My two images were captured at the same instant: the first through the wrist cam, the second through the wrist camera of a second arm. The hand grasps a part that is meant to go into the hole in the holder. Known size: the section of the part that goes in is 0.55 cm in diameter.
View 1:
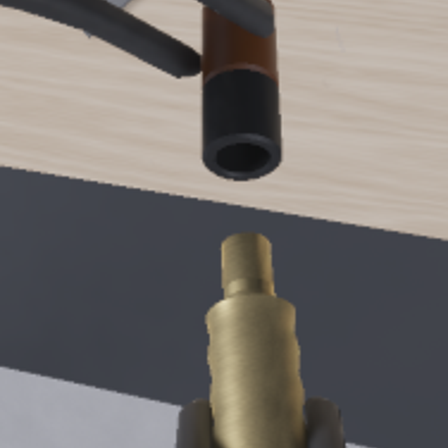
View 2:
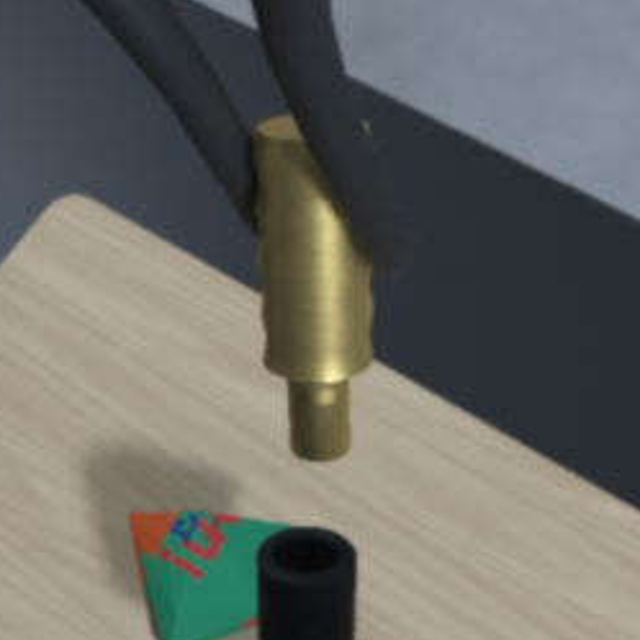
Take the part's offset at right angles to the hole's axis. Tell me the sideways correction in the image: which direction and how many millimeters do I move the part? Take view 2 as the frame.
Left, 1.1 mm
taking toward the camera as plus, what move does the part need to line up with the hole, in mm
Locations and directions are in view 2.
+1.6 mm
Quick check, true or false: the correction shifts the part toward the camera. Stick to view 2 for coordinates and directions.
True
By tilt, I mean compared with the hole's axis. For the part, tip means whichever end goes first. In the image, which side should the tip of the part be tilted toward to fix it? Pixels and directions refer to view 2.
Left
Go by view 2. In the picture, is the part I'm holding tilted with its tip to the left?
No
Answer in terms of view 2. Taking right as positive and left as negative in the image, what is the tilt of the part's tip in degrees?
1.9°
